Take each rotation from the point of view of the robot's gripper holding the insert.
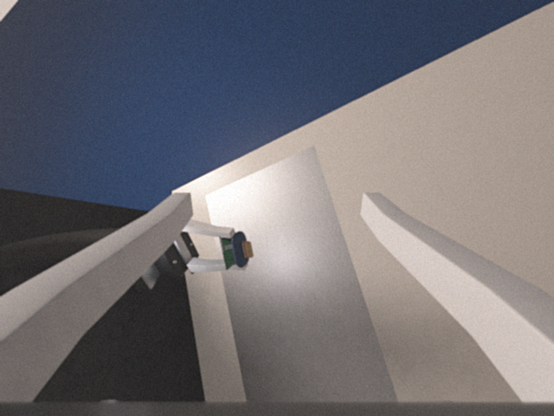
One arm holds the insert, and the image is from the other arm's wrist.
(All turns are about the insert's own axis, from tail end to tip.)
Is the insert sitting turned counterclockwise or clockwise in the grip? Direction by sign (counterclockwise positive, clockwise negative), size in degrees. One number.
18
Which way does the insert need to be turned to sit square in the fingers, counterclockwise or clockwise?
clockwise
